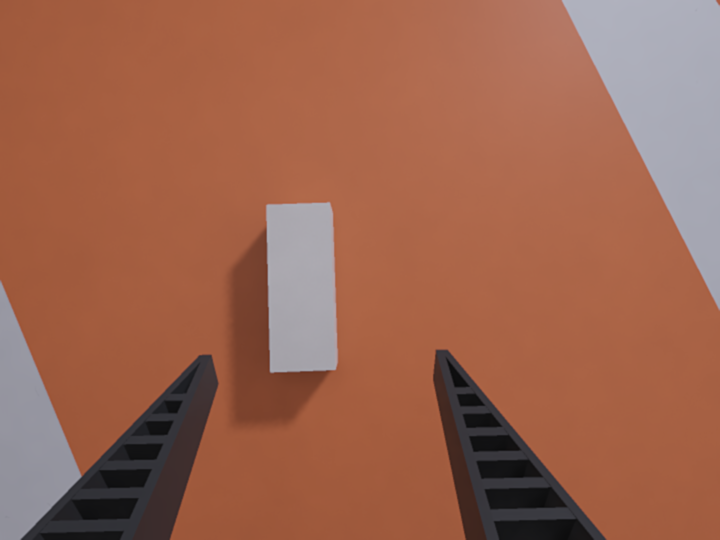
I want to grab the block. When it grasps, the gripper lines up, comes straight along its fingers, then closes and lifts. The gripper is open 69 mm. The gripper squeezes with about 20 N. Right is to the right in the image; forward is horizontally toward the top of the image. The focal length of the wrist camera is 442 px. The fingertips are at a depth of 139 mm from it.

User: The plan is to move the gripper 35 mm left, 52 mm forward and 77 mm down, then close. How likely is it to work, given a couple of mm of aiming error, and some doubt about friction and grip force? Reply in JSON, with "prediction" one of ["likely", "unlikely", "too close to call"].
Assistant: {"prediction": "too close to call"}

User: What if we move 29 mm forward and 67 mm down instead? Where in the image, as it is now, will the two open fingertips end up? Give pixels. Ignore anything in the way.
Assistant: (261, 284) and (408, 281)

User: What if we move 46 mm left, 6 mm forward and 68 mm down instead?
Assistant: (162, 333) and (309, 330)

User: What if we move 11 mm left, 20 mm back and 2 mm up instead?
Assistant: (176, 437) and (401, 432)
